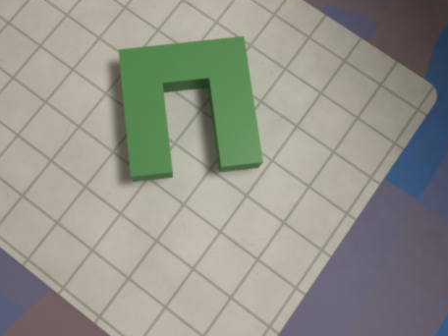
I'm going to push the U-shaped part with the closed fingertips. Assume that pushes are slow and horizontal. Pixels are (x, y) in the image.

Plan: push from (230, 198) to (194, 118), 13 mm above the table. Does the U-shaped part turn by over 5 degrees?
No.
